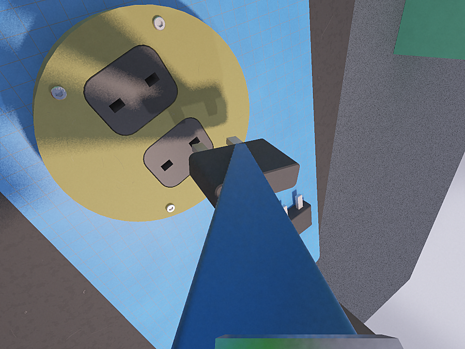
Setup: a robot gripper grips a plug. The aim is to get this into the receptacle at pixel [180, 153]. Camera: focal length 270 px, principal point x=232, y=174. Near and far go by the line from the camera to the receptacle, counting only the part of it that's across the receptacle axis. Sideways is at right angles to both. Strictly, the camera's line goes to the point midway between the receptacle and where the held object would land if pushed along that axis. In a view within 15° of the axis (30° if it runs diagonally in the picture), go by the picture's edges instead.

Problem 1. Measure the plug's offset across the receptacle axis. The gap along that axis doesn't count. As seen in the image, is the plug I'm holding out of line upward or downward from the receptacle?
upward
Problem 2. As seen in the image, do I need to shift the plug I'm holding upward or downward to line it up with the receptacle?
downward
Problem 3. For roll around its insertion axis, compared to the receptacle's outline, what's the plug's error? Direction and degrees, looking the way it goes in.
Clockwise 28°
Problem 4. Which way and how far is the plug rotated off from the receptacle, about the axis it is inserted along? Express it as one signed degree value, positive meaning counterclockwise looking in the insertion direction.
-28°
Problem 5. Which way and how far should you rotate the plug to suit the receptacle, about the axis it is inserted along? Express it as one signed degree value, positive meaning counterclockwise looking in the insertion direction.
+28°
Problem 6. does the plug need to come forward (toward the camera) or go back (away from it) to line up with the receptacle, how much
forward, 5.2 mm
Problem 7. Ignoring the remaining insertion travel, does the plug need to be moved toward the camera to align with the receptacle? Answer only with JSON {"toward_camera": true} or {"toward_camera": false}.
{"toward_camera": true}
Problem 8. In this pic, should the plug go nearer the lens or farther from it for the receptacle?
Nearer
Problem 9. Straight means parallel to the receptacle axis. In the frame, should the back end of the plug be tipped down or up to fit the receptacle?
up
